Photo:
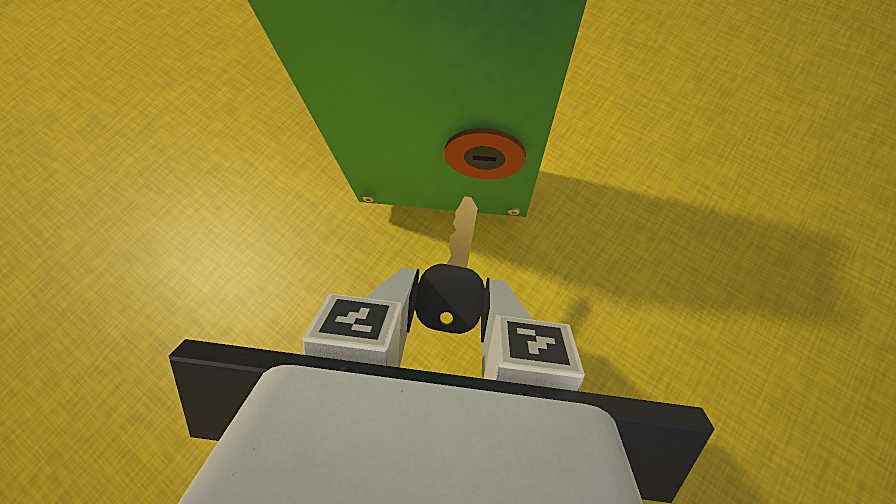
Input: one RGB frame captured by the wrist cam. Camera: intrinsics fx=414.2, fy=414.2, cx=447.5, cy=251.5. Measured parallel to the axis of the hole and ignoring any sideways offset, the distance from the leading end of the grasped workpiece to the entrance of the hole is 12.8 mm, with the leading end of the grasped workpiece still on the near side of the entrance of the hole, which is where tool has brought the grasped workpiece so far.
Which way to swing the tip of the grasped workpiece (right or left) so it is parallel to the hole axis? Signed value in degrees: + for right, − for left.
-3
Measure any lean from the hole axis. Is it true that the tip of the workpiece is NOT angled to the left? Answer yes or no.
yes
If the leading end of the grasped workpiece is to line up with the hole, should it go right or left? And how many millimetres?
right, 4 mm
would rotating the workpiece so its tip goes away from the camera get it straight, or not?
yes
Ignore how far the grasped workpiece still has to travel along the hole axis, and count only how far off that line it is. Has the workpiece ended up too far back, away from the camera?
Yes
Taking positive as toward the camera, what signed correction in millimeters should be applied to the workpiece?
+3 mm
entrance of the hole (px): (484, 158)
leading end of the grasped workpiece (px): (467, 197)
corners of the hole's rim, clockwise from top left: (472, 155), (496, 157), (496, 161), (472, 159)
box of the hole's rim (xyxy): [472, 155, 496, 161]
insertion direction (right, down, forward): [0.13, -0.93, 0.34]
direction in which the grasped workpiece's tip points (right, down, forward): [0.17, -0.98, -0.01]
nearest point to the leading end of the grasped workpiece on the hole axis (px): (480, 194)
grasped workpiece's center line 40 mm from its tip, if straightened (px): (452, 325)
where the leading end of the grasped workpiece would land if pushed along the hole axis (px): (472, 161)
